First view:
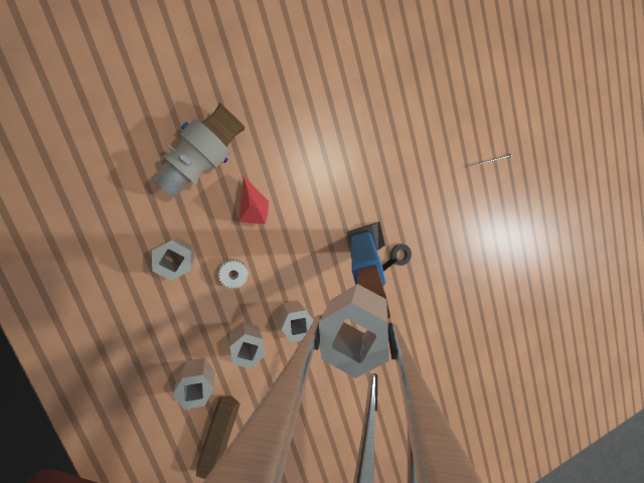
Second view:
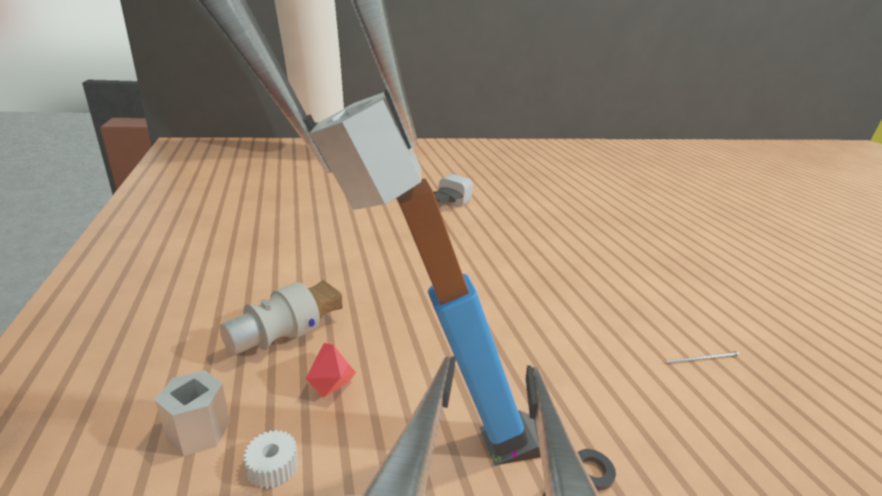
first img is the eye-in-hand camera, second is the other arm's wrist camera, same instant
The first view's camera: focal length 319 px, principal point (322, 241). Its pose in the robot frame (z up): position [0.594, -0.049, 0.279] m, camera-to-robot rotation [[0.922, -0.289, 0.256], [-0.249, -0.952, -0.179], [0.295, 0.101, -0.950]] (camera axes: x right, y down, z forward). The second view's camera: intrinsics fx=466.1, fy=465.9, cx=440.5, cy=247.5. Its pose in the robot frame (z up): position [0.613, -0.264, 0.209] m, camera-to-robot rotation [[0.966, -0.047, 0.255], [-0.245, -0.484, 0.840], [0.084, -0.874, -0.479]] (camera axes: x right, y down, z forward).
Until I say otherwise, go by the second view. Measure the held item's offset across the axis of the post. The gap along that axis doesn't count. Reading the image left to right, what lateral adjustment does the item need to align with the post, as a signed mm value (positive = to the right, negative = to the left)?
+8 mm
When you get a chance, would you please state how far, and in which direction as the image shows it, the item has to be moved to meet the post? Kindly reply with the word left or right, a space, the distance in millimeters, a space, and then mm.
right 8 mm
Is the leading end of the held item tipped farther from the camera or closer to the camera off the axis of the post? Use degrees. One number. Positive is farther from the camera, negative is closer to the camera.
-6
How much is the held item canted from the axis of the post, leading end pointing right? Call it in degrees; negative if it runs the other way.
4
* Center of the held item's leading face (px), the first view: (358, 314)
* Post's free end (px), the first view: (374, 308)
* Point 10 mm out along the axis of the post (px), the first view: (376, 317)
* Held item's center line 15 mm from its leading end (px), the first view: (356, 327)
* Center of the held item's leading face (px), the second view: (388, 188)
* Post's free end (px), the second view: (412, 190)
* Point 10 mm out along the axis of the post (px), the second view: (403, 165)
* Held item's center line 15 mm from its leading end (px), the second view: (368, 150)
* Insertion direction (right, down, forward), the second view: [0.30, 0.79, 0.54]
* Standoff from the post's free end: 4 mm
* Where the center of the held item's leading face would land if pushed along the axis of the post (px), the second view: (392, 198)
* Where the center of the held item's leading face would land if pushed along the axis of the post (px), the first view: (358, 311)
